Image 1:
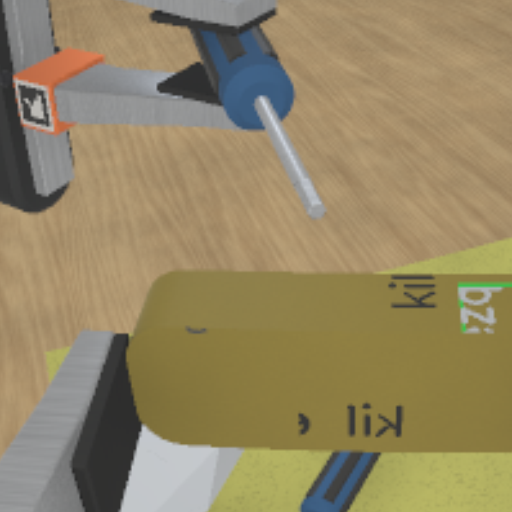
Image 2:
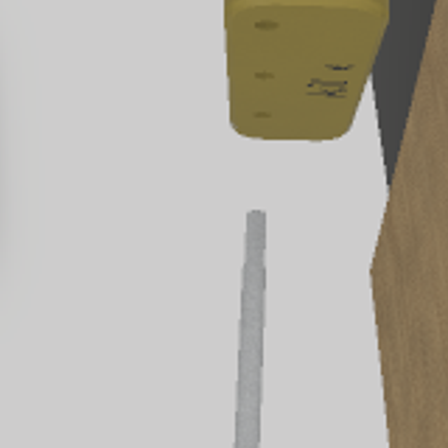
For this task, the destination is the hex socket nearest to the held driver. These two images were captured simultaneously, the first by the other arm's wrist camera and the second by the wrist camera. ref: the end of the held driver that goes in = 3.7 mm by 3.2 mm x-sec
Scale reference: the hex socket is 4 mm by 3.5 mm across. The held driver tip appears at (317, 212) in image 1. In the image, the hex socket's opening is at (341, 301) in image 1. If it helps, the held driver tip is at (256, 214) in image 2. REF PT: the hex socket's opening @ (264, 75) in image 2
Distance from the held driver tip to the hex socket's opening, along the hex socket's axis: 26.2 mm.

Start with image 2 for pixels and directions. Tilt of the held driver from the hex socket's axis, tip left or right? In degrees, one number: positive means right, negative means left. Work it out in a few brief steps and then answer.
Tip at (256, 214)
30 mm back along its center line: (249, 385)
If it were straight, that would be at (252, 398)
The difference has a component of 3.4 px left
At about 6.44 px/mm, that's 3.4 / 6.44 = 0.5 mm
Its tail end leans asin(0.5 / 30) = 1° that way, so its tip points right
Answer: +1
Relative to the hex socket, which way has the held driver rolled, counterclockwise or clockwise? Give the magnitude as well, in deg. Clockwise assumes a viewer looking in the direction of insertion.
Can't tell exactly from this view: somewhere between 12° clockwise and 19° counterclockwise. I'd look again from closer, or from another side.
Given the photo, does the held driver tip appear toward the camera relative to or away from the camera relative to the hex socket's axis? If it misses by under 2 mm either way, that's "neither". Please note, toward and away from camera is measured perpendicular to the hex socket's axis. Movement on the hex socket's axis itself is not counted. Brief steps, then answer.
Image 2: tip at (256, 214), hex socket at (264, 75)
Image 1: tip at (317, 212), hex socket at (341, 301)
Let g be the gap along the axis, d the offset away from image 2's camera, and s the offset to the right in image 2
s ≈ -0.9 mm
In image 2 it looks 22.7 mm out along the axis: 0.94 g + 0.34 d = 22.7
In image 1 it looks -5.7 mm across the axis (right is positive): 1.0 d + 0.07 s = -5.7
Solving: g = 26.2 mm, d = -5.6 mm
Answer: toward
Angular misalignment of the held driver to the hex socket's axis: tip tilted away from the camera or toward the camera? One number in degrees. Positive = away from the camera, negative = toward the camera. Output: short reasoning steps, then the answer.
If it were straight, the held driver would be seen about 78° from end-on
It's seen about 59° from end-on
Its tail end leans 78 - 59 = 19° toward the camera, so its tip points away from the camera
Answer: +19
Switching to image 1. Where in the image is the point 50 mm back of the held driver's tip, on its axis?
(260, 101)
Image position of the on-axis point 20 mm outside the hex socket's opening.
(346, 234)
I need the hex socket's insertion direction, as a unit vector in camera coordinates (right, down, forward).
[-0.02, 0.47, -0.88]
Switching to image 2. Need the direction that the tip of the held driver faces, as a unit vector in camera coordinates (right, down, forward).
[0.04, -0.95, 0.31]
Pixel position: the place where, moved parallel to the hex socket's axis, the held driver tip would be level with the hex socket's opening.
(259, 64)
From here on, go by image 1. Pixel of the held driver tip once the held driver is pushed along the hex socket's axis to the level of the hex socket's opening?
(306, 296)
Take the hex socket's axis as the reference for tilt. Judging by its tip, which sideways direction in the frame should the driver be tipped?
Left
